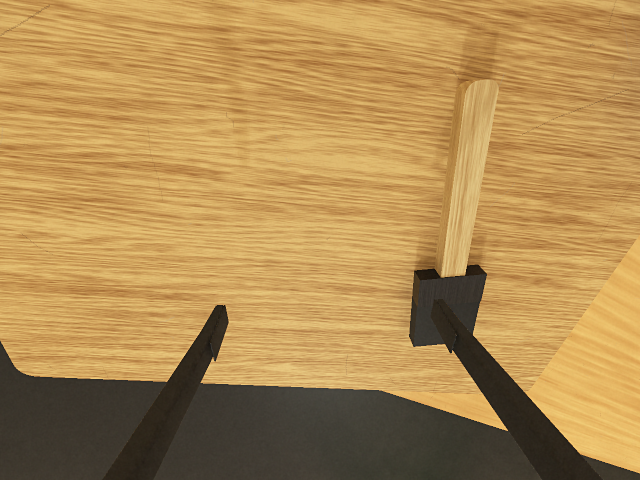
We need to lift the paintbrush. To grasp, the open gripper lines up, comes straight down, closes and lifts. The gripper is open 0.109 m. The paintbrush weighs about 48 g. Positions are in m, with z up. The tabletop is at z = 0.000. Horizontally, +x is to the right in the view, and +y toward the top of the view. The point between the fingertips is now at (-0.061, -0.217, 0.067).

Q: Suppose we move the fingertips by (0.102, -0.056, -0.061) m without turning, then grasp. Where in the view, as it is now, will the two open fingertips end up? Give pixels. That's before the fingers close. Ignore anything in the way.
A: (382, 311) and (513, 307)

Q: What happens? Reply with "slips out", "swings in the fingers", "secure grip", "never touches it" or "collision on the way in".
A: secure grip

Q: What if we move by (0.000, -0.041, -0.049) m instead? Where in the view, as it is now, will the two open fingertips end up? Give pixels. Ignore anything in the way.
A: (251, 309) and (397, 305)

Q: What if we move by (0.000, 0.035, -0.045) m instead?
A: (236, 218) and (414, 215)
